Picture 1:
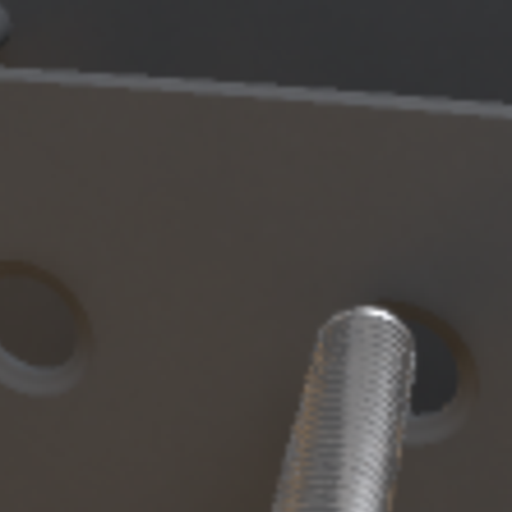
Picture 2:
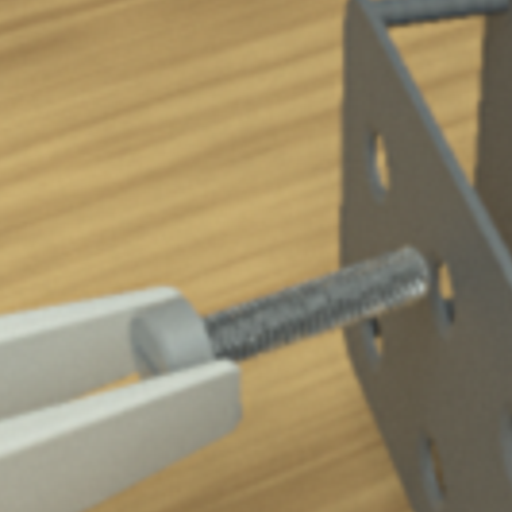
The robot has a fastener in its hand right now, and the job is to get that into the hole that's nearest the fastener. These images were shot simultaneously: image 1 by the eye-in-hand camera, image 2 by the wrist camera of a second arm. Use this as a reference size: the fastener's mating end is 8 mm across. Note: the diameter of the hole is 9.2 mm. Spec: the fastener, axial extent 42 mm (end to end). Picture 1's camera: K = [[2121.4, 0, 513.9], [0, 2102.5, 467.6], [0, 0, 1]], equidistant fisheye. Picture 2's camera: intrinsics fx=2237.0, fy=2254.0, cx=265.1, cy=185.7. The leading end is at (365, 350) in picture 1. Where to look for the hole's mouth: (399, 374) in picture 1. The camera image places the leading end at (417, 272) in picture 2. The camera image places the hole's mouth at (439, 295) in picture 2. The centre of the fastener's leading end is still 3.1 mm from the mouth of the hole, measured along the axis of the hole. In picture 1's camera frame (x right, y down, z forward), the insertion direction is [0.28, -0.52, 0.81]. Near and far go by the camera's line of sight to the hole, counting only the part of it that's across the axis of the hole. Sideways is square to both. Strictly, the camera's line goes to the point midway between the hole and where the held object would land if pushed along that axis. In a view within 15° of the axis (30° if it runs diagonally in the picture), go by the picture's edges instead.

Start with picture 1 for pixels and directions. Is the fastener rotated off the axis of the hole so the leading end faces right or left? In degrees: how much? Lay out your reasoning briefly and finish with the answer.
Leading end at (365, 350)
20 mm back along its center line: (335, 494)
If it were straight, that would be at (269, 486)
The difference has a component of 59.2 px right
At about 14.53 px/mm, that's 59.2 / 14.53 = 4.1 mm
Its back end leans asin(4.1 / 20) = 12° that way, so its leading end points left
Answer: left, 12 degrees
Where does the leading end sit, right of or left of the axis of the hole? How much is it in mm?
left, 3.2 mm
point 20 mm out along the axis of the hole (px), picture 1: (308, 509)
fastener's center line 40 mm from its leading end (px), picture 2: (160, 361)
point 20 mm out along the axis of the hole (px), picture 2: (303, 317)
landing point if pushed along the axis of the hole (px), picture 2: (437, 269)
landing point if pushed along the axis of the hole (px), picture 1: (379, 331)
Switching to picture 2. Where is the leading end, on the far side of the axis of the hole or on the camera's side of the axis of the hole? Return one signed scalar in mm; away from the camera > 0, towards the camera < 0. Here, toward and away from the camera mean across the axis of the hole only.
-1.2
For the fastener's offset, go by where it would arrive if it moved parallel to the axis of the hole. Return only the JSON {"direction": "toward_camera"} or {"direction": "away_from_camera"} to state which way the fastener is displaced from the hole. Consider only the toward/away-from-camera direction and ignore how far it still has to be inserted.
{"direction": "toward_camera"}
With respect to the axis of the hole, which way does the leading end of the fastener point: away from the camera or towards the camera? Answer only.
away
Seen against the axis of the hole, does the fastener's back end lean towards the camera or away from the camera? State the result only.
towards
